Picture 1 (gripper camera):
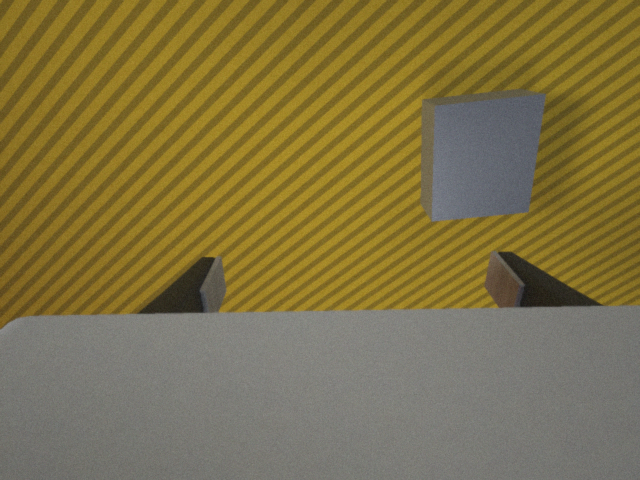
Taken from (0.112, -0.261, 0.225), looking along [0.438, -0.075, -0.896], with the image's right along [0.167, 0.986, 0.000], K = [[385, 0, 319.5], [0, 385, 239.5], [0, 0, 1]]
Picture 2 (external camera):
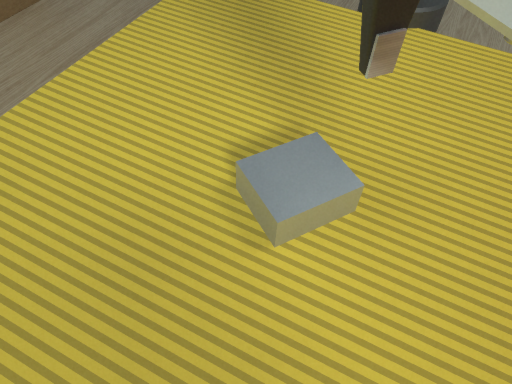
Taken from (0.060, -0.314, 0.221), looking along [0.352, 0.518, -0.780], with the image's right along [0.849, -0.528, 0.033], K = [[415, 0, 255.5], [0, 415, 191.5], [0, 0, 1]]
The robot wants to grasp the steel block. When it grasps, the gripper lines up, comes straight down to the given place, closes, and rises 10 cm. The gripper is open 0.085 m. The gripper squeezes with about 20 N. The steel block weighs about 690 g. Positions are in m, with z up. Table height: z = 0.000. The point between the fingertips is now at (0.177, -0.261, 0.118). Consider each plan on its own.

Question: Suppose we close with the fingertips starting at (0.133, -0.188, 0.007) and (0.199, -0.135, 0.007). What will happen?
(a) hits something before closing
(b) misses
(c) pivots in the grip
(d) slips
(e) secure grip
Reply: d

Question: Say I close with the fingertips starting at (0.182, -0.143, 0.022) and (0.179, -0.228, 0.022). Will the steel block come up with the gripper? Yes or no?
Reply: Yes

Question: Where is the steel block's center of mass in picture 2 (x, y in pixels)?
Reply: (296, 186)

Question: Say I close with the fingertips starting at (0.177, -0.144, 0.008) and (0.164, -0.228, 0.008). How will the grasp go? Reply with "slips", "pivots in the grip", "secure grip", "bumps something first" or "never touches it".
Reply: secure grip

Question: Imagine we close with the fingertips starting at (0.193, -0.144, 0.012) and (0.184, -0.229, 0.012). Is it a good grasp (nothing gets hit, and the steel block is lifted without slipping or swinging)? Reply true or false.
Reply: true

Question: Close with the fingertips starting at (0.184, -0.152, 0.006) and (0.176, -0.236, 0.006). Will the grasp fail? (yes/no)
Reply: no

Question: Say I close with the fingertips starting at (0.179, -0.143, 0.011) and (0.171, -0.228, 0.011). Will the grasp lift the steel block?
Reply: Yes.

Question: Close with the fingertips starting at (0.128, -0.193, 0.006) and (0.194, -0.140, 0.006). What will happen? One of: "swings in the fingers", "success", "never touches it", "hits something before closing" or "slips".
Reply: slips

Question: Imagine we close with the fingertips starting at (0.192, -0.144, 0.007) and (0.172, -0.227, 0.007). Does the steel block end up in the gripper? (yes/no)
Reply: yes
